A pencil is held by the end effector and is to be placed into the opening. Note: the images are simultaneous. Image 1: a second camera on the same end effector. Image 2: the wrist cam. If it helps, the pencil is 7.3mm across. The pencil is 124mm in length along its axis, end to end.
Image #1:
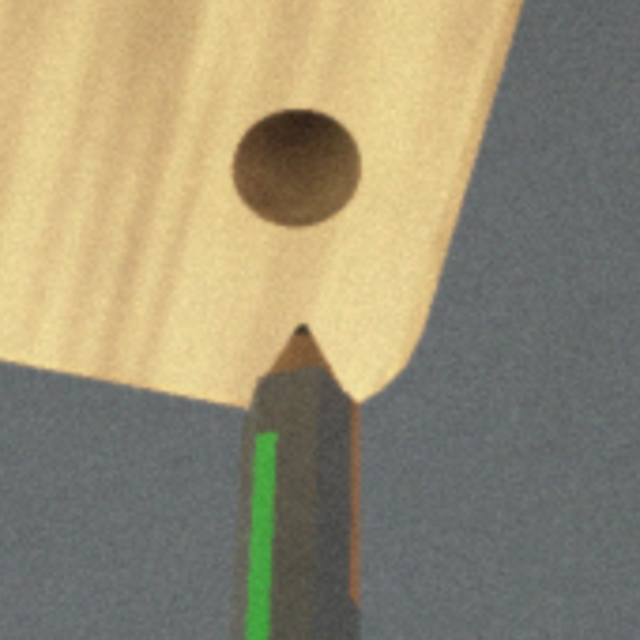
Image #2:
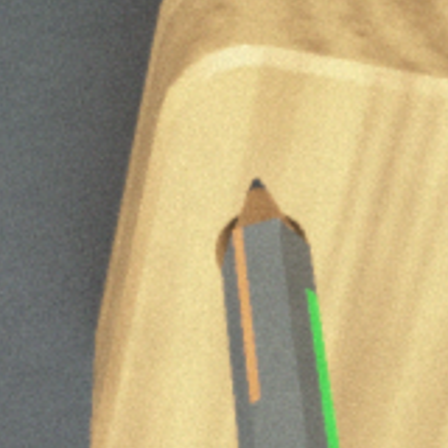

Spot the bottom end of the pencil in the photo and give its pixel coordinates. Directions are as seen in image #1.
(302, 328)
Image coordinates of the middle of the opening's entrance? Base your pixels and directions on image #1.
(296, 168)
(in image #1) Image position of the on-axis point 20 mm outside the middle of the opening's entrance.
(304, 324)
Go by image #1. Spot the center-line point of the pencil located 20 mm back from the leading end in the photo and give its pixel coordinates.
(298, 482)
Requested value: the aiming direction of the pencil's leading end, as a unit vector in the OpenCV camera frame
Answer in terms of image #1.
[0.06, -0.58, 0.82]
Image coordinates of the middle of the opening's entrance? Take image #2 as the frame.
(262, 252)
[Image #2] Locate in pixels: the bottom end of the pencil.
(256, 181)
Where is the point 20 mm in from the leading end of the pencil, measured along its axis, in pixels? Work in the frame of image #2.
(272, 314)
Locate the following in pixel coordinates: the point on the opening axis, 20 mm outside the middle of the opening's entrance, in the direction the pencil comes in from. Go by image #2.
(268, 375)
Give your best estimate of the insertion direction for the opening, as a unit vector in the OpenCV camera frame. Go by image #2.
[-0.02, -0.63, 0.78]
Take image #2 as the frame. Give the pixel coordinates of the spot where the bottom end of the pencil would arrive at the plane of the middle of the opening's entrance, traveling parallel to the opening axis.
(255, 157)
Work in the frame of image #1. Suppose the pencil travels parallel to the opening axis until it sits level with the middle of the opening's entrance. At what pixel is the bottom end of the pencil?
(300, 295)
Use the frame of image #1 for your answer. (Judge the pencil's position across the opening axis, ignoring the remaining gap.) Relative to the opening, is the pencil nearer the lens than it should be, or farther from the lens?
Farther
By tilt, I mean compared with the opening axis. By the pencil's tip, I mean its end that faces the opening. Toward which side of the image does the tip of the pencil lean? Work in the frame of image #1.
Right
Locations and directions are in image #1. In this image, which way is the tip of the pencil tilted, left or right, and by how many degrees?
Right, 2 degrees
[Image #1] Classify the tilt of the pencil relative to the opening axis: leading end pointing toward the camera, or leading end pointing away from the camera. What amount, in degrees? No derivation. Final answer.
2° away
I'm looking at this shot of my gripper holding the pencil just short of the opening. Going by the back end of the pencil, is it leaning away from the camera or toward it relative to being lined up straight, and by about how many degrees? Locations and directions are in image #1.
Toward the camera, 2°
